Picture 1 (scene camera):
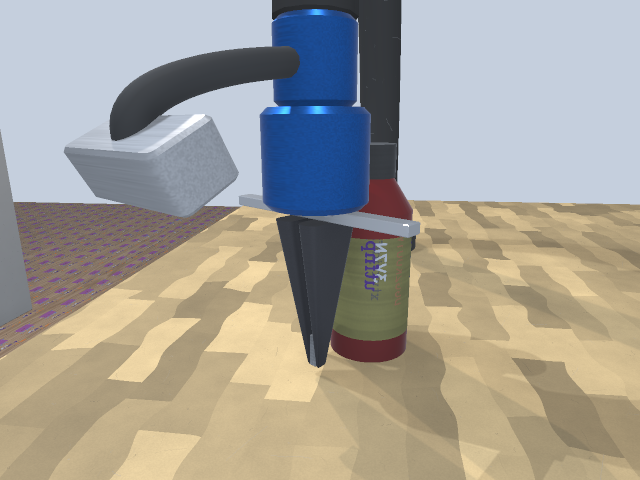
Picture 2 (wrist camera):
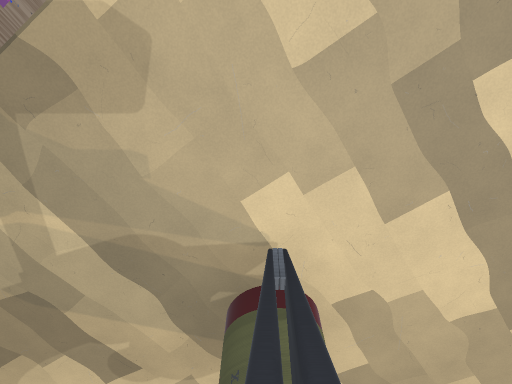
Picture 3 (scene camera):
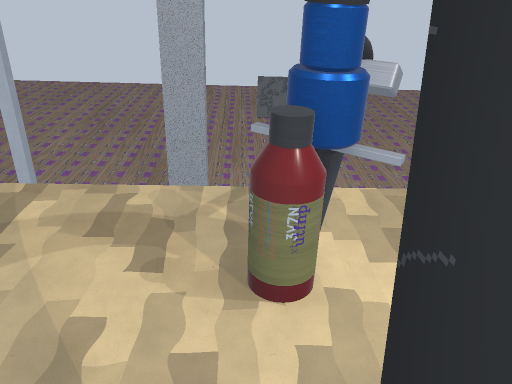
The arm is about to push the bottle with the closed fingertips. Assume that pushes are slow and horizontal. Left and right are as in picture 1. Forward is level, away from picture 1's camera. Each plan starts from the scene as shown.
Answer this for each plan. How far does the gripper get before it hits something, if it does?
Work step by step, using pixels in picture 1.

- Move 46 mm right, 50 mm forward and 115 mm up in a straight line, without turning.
Path of the gripper's tip: [316, 363] to [388, 160]
Height above the table: 6 mm to 121 mm
After 16 mm, the body of the gripper hits the bottle at [358, 168].
Answer: About 16 mm

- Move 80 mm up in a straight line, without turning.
Path of the gripper's tip: [316, 363] to [316, 233]
Height above the table: 6 mm to 86 mm
Nothing is in the way.
Answer: All the way

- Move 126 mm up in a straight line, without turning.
Path of the gripper's tip: [316, 363] to [315, 146]
Height above the table: 6 mm to 132 mm
Nothing is in the way.
Answer: All the way

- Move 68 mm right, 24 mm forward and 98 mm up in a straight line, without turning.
Path of the gripper's tip: [316, 363] to [431, 192]
Height above the table: 6 mm to 104 mm
After 16 mm, the body of the gripper hits the bottle at [360, 170].
Answer: About 16 mm

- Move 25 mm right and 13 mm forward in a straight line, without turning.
Path of the gripper's tip: [316, 363] to [356, 352]
Height above the table: 6 mm to 6 mm
After 6 mm, the body of the gripper hits the bottle at [356, 192].
Answer: About 6 mm
